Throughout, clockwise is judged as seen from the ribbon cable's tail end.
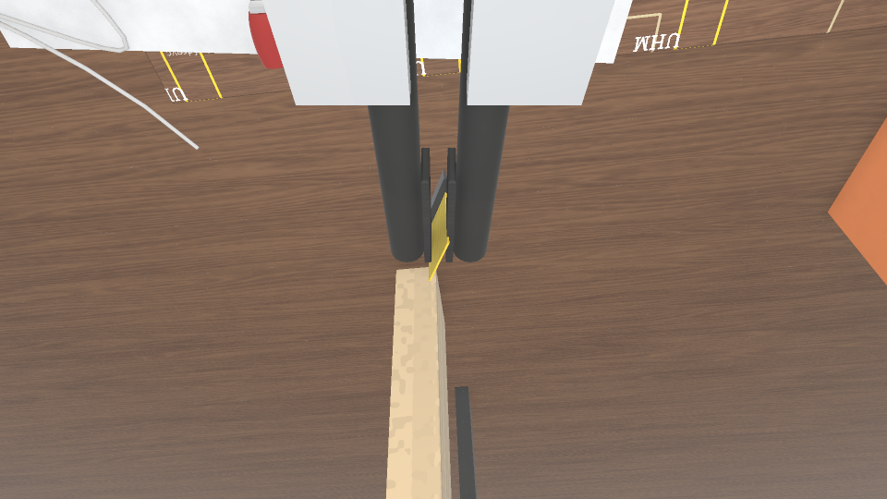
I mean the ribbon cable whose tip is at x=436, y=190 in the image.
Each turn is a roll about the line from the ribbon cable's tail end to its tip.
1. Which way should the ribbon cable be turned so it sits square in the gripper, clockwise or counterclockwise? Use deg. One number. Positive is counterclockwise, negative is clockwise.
18
